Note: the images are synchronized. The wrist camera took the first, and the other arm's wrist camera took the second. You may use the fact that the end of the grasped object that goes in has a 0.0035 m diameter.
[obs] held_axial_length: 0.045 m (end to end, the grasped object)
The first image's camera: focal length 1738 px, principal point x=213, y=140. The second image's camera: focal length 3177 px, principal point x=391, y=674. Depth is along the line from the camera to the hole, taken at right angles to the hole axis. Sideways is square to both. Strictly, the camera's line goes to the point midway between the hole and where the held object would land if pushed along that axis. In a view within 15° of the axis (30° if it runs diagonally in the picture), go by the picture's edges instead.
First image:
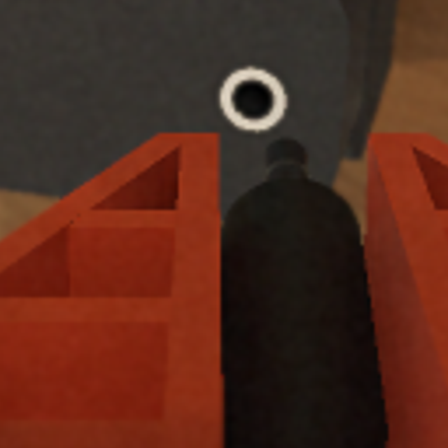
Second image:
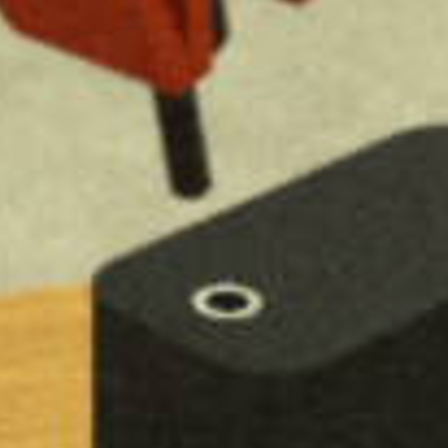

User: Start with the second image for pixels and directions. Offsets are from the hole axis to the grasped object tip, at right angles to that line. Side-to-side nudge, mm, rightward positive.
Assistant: 3.1 mm
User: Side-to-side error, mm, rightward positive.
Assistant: -3.1 mm
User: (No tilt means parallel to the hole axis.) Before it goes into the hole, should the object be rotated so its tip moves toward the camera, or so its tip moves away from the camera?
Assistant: It should be rotated so its tip moves toward the camera.
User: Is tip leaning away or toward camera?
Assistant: away
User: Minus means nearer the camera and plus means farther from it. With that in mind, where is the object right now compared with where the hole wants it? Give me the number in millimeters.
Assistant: -3.6 mm
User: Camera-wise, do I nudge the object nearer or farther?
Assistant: farther
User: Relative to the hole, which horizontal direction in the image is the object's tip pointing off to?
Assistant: Right
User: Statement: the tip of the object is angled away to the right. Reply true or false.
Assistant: true
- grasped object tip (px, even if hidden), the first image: x=285, y=155
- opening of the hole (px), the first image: x=253, y=99
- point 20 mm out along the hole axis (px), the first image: x=206, y=190
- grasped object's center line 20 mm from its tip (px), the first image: x=293, y=283
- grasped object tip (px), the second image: x=192, y=192
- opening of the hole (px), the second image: x=227, y=302
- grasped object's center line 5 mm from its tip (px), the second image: x=182, y=139
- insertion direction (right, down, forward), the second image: [-0.05, 0.82, 0.58]
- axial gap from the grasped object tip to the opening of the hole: 0.0119 m
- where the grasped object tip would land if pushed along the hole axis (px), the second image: x=189, y=322
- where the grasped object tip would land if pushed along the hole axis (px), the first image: x=307, y=103
